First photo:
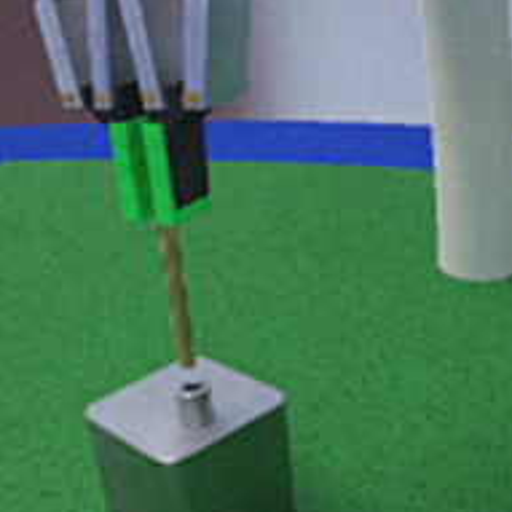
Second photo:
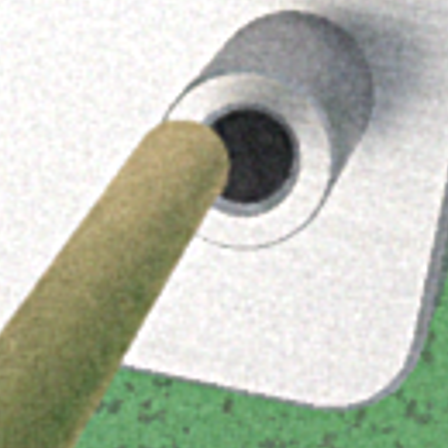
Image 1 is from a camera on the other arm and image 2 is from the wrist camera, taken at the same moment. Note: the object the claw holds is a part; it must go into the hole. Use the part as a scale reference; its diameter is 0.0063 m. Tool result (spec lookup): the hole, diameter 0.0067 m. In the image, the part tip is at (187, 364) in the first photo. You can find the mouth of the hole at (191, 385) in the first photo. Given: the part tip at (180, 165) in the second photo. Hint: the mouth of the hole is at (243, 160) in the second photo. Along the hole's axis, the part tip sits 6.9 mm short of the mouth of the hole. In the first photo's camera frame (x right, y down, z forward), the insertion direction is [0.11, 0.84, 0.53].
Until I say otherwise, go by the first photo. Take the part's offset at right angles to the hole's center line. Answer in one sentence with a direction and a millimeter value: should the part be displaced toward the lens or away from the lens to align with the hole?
It should be displaced 3.2 mm toward the lens.

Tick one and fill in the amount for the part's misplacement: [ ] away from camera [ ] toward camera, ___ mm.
Away from camera, 3.2 mm
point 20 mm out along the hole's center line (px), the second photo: (155, 283)

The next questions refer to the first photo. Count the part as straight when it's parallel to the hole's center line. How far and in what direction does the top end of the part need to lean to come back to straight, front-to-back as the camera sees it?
3° away from the camera

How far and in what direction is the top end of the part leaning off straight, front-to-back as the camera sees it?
3° toward the camera
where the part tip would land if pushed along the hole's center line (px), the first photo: (190, 381)
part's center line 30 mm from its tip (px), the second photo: (26, 402)
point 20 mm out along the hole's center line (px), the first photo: (183, 333)
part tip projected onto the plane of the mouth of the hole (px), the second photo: (209, 129)
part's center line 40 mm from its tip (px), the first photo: (172, 257)
